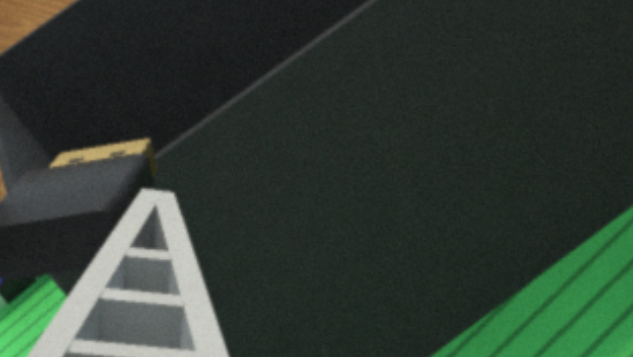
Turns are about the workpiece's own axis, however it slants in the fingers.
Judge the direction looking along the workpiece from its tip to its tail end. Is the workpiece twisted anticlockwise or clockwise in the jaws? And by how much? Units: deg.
15.5° clockwise
